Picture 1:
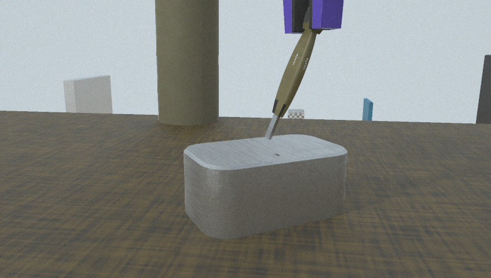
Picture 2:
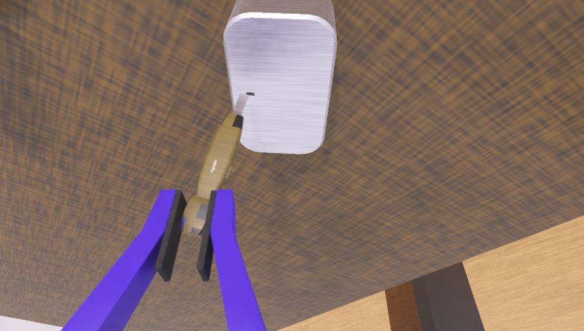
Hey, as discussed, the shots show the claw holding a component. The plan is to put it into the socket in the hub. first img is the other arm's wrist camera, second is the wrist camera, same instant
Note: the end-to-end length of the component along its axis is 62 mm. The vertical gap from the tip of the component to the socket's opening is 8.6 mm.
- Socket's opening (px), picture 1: [277, 154]
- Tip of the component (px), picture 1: [267, 138]
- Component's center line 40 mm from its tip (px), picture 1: [302, 52]
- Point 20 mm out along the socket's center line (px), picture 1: [278, 111]
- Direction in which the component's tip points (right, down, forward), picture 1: [-0.35, 0.90, 0.26]
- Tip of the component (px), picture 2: [244, 94]
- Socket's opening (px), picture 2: [250, 94]
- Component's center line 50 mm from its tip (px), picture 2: [203, 202]
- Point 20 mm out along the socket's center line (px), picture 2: [244, 122]
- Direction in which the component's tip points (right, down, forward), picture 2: [0.25, -0.88, 0.40]
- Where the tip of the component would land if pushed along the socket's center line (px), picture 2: [247, 83]
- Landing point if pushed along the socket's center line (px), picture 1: [267, 156]
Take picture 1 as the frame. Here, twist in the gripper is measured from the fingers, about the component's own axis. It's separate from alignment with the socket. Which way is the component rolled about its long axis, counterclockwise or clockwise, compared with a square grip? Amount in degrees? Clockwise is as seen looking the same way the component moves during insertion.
Unclear from this view: somewhere between 10 degrees clockwise and 20 degrees counterclockwise. A closer look or another angle would help.
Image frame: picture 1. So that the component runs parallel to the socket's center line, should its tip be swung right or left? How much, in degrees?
Right, 20 degrees
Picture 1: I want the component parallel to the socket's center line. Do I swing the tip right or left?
Right
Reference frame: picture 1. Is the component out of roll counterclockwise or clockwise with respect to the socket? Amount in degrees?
Hard to tell from this view: probably between 24 degrees clockwise and 5 degrees counterclockwise. I'd look again from closer, or from another side.
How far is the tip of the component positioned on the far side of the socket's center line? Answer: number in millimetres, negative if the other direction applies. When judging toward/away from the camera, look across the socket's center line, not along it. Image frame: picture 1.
-3.7
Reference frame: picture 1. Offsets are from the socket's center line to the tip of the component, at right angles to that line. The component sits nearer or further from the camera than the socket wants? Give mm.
Nearer, 3.7 mm.
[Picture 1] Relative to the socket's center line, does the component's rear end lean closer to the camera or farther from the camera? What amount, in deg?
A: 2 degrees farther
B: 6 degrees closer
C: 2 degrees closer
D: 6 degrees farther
C
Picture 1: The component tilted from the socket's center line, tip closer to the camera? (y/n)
No
